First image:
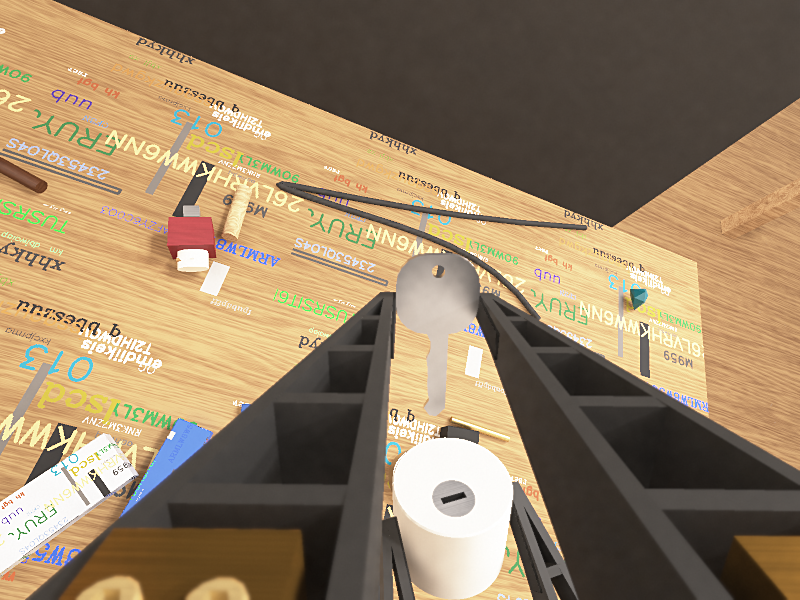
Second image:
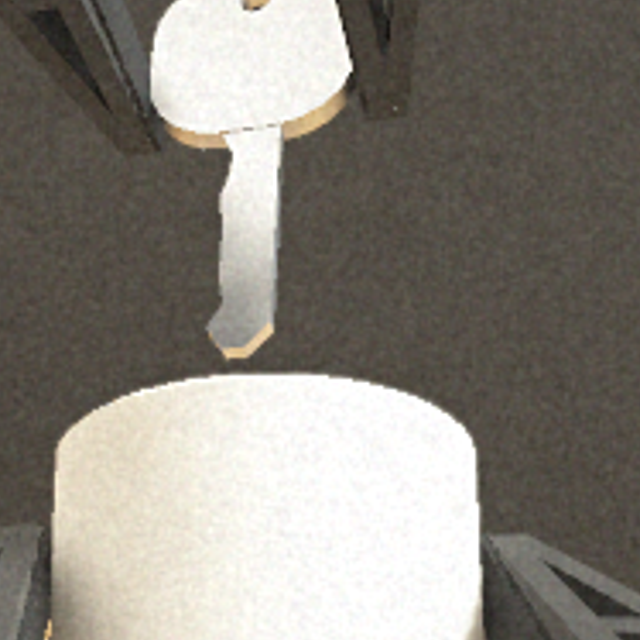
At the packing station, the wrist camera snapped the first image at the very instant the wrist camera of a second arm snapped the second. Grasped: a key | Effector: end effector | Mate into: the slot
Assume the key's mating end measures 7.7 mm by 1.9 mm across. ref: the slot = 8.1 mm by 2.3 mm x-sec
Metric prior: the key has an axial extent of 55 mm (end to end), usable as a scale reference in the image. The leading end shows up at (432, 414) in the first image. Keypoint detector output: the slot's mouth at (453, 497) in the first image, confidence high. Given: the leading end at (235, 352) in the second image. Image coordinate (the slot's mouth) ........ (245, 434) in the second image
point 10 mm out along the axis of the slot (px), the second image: (245, 335)
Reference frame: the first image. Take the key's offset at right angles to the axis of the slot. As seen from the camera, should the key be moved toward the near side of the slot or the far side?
near
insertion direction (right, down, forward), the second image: [-0.01, 0.95, -0.32]
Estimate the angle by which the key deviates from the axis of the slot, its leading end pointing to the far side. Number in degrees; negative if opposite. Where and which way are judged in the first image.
-8.1
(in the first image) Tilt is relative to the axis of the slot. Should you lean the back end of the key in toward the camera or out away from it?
toward
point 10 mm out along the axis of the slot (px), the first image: (454, 475)
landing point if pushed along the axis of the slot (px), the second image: (235, 508)
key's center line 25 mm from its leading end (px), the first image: (435, 346)
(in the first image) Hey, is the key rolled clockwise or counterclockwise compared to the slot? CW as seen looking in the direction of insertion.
clockwise
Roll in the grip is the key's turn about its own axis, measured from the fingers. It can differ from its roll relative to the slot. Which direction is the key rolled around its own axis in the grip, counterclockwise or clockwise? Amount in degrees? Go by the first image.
0.0 deg
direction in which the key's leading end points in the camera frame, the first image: [-0.01, 0.95, 0.32]
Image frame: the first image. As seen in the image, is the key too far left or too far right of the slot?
Too far left
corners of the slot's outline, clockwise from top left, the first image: (440, 498), (463, 491), (466, 497), (443, 504)
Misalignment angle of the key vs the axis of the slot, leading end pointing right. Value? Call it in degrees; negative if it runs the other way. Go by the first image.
-0.4
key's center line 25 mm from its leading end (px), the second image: (247, 170)
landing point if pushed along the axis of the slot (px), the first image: (432, 452)
